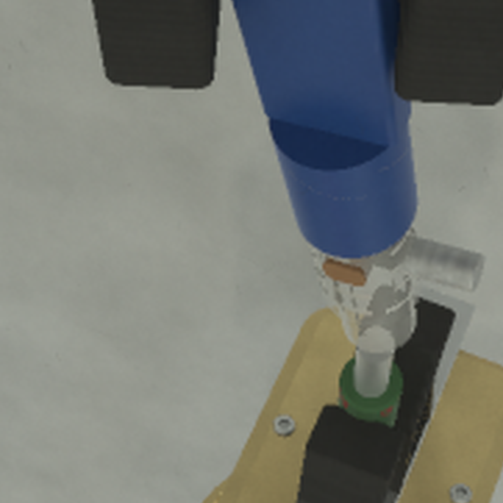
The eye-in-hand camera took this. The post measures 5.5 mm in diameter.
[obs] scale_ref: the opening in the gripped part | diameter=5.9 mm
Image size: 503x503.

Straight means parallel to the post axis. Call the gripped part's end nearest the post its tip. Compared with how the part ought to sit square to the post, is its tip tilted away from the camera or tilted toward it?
Toward it

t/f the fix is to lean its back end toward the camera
true

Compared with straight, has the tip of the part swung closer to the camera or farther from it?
closer

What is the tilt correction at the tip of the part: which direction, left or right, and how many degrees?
Left, 9°
